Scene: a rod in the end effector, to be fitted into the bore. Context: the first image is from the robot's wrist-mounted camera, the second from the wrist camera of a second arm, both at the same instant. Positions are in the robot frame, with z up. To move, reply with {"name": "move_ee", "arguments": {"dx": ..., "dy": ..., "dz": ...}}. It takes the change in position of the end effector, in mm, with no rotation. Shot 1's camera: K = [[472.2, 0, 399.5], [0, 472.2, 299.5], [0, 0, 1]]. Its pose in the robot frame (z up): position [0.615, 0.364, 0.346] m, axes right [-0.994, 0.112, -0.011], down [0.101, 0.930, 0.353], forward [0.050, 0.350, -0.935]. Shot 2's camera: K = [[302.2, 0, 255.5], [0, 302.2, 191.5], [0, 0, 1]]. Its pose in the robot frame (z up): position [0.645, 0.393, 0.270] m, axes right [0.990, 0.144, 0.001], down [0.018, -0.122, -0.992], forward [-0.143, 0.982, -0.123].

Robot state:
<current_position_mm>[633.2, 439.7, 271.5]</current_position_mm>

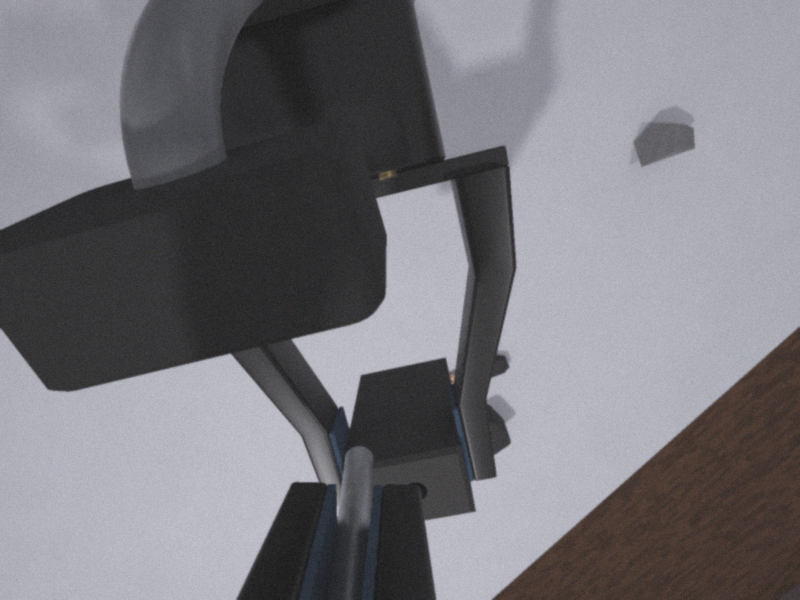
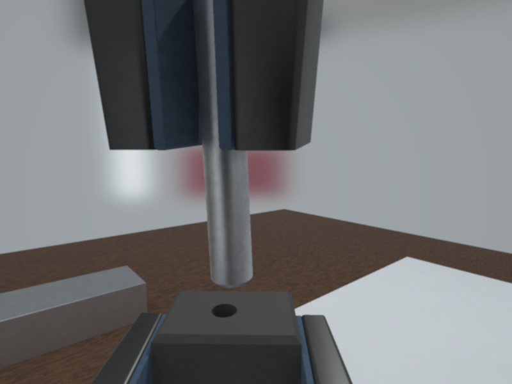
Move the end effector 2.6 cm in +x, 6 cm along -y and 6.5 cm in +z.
{"name": "move_ee", "arguments": {"dx": 26.0, "dy": -60.0, "dz": 65.0}}
